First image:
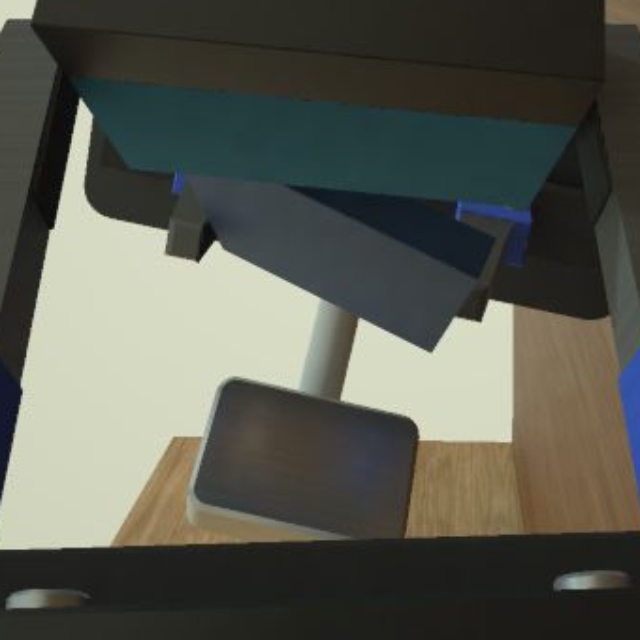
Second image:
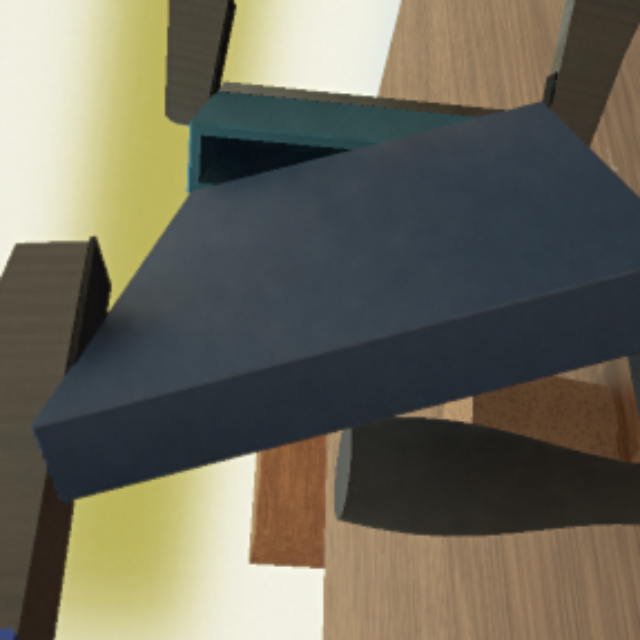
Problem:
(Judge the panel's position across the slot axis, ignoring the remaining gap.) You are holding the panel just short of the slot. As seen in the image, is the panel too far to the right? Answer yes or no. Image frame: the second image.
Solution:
No
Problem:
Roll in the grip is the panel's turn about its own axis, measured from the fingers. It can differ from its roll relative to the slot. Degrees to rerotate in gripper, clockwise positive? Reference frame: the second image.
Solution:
+14°
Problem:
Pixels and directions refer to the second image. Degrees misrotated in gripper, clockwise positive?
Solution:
-14°
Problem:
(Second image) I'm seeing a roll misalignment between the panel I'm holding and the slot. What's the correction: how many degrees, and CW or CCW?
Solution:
20° CW
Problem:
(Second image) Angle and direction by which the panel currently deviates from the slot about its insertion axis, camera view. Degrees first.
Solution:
20° counterclockwise
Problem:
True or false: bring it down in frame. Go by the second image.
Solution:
True
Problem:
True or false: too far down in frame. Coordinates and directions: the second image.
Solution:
False
